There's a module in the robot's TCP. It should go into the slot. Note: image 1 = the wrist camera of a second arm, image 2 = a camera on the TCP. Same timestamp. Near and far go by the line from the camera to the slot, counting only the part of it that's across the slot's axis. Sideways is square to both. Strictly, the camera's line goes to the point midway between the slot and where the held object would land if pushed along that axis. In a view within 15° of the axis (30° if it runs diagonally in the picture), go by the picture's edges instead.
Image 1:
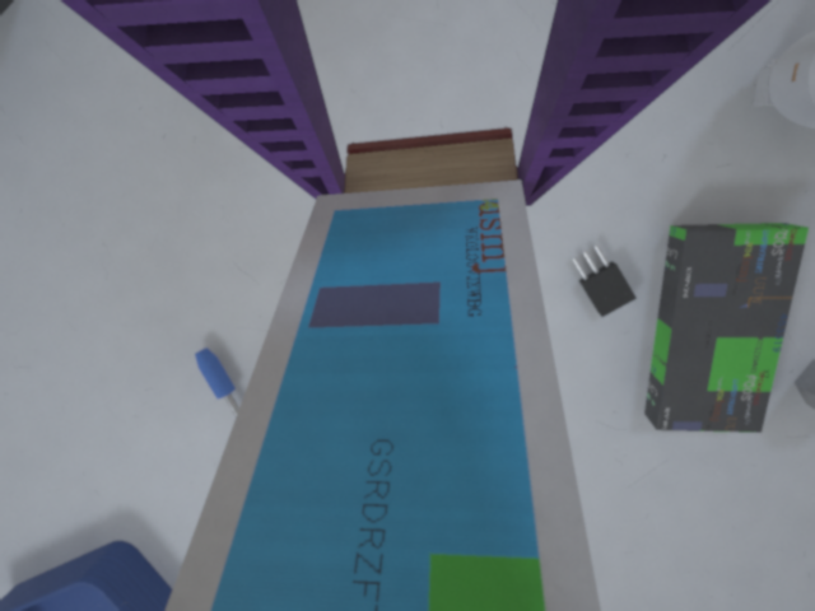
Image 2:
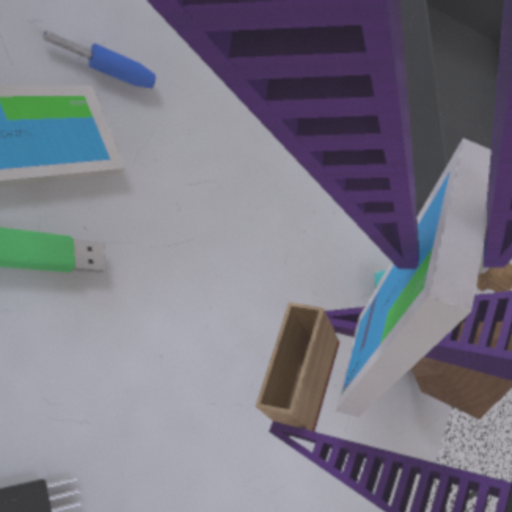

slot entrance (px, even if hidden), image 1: [432, 261]
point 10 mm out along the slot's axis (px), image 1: [433, 302]
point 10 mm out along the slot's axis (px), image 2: [282, 344]
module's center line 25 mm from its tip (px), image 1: [408, 312]
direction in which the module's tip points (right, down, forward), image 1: [0.07, -0.73, 0.68]
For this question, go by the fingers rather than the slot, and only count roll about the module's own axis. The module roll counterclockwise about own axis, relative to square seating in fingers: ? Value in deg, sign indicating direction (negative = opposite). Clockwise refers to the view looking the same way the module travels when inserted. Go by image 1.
-11
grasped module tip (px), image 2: [359, 365]
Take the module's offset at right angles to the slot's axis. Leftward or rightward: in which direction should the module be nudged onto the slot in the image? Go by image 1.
Rightward
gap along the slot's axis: 2 mm
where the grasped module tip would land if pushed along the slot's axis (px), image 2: [359, 367]
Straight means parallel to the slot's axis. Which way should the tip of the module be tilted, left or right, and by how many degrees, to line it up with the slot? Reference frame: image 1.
Left, 3 degrees
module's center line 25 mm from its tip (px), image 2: [376, 341]
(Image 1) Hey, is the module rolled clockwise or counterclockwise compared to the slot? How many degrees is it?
1° counterclockwise
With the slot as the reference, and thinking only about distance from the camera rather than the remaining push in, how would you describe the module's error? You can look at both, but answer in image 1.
Closer to the camera than the target
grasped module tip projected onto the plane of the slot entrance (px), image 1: [418, 198]
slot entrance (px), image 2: [290, 355]
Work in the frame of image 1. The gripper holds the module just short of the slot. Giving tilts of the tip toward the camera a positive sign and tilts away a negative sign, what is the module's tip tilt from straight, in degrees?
-21°
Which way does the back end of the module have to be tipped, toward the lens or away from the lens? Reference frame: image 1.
Away from the lens
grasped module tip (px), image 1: [418, 207]
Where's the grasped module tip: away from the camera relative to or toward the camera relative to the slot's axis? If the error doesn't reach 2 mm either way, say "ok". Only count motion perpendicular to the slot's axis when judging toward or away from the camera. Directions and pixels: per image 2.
toward
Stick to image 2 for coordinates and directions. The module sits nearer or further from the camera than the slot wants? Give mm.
Nearer, 17 mm.
